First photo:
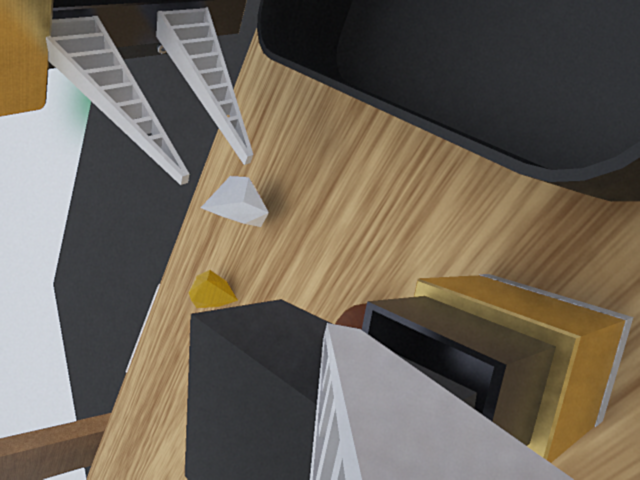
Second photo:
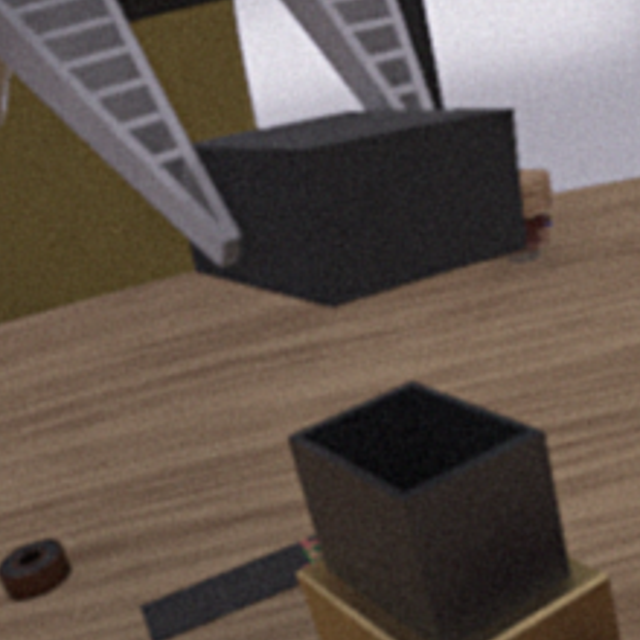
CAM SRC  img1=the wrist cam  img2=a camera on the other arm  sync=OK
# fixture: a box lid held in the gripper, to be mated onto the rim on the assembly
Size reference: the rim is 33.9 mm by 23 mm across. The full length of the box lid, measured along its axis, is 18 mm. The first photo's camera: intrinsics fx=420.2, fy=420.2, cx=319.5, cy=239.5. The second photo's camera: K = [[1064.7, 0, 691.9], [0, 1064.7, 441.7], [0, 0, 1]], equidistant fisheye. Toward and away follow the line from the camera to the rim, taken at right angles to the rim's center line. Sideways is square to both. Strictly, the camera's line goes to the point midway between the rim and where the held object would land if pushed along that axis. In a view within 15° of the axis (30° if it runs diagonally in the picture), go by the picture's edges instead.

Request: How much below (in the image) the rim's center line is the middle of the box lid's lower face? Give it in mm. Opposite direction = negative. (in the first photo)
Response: 3
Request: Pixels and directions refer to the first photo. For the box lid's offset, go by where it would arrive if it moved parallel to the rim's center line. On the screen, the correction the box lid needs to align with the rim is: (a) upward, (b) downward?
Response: (a) upward
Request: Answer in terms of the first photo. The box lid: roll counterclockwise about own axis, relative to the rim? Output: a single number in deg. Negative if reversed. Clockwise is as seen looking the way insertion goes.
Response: 3
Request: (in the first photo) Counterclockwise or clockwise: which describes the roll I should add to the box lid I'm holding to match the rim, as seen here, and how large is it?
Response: Clockwise, 3°.
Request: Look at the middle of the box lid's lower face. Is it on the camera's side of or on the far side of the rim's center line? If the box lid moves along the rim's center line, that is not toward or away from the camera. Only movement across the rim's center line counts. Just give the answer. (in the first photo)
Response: camera's side
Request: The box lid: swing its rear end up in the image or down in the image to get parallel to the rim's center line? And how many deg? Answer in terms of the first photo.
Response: up, 3 degrees
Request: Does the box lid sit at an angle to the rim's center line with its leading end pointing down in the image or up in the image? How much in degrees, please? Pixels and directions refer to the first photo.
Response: up, 3 degrees
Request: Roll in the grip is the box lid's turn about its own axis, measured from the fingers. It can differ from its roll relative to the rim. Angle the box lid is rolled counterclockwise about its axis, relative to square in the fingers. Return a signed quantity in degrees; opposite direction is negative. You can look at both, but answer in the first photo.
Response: 5
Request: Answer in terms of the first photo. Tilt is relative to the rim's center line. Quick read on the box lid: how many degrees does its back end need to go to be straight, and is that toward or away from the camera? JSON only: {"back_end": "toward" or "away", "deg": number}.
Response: {"back_end": "toward", "deg": 3}
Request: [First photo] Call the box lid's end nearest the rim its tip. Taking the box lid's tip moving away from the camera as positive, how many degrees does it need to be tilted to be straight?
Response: 3°
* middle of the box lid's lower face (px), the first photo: (348, 421)
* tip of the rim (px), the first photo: (415, 380)
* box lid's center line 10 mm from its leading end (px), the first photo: (300, 443)
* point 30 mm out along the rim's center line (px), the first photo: (305, 415)
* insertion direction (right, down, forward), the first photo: [0.75, 0.03, 0.66]
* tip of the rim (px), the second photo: (408, 433)
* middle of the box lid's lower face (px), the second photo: (350, 261)
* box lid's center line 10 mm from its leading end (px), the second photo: (339, 188)
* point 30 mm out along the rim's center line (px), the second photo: (362, 227)
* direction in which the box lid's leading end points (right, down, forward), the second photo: [0.05, 0.91, 0.40]
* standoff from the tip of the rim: 25 mm
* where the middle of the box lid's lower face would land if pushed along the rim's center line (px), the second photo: (387, 426)
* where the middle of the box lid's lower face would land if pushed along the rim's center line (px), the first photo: (435, 389)
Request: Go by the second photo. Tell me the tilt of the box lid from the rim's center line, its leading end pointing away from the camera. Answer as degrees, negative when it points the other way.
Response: -2
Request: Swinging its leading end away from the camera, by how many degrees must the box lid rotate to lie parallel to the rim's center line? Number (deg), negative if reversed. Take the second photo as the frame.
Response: 2
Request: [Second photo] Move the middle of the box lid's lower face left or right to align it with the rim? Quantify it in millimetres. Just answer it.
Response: right, 3 mm
